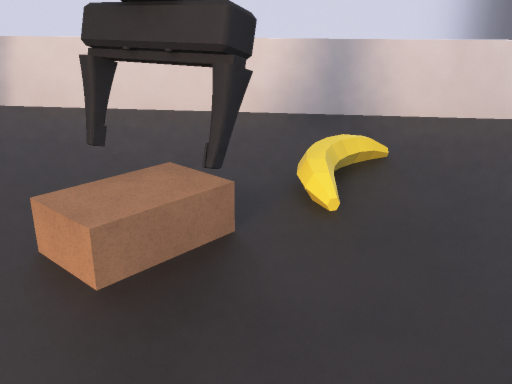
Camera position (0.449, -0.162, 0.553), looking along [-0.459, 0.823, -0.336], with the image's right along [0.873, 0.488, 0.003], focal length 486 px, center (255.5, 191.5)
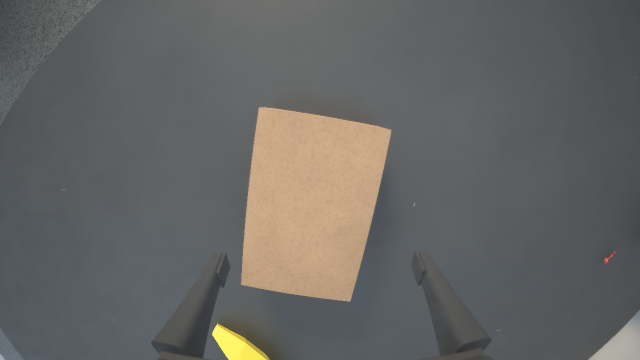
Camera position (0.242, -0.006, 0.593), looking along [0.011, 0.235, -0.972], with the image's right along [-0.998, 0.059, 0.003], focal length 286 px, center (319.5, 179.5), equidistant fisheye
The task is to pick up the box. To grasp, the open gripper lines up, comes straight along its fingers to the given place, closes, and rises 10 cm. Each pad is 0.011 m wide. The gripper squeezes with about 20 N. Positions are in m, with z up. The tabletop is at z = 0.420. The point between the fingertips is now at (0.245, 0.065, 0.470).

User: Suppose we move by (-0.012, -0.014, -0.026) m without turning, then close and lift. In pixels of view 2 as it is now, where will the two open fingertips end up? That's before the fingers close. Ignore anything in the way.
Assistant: (258, 215) and (420, 212)

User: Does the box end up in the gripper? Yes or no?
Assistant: No

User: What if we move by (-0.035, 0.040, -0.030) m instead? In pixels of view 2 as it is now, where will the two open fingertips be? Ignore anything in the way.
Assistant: (306, 290) and (443, 282)

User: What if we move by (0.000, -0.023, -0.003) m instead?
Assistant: (222, 214) and (413, 212)
